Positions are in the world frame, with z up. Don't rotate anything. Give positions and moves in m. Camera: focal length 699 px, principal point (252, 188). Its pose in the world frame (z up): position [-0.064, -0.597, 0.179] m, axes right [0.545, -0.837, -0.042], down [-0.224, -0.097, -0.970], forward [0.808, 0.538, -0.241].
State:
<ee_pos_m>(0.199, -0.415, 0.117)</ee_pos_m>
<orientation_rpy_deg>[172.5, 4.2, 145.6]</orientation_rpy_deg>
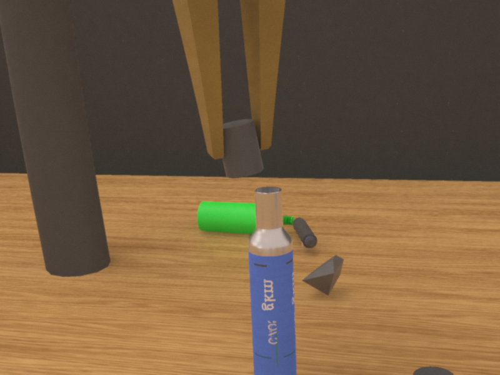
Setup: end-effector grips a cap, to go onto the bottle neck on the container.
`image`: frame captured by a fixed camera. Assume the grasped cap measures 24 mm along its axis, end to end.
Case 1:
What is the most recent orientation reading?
[172.5, 4.2, 145.6]
